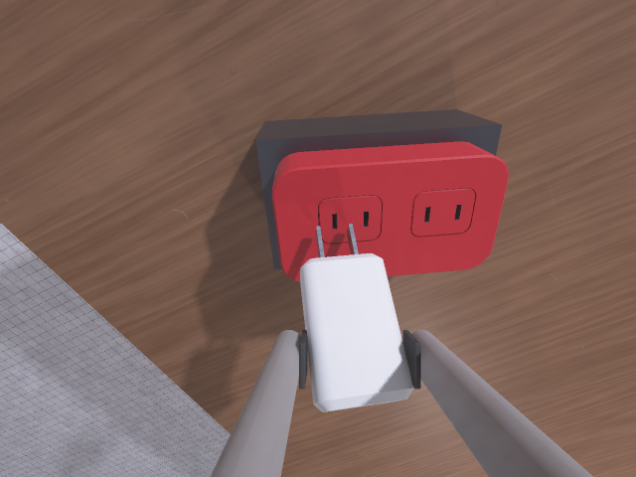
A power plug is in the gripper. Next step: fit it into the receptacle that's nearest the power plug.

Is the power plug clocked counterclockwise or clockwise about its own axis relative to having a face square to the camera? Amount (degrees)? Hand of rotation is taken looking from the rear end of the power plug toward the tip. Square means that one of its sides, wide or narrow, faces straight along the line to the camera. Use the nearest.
11° clockwise
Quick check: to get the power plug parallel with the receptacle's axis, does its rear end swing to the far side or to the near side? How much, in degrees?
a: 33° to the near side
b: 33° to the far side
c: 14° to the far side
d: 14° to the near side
a
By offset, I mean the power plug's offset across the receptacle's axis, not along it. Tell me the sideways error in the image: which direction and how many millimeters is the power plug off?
Left, 7.4 mm
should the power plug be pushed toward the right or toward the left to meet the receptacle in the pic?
toward the right
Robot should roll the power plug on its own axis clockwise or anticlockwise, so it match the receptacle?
anticlockwise
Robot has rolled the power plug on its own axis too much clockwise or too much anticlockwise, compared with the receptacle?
clockwise
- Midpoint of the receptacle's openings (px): [350, 220]
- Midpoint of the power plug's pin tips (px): [333, 228]
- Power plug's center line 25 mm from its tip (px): [343, 287]
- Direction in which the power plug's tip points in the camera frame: [-0.13, -0.87, 0.47]
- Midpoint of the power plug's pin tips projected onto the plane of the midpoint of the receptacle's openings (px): [332, 224]
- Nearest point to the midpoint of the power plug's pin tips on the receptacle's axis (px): [351, 224]
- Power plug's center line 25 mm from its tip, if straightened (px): [340, 262]
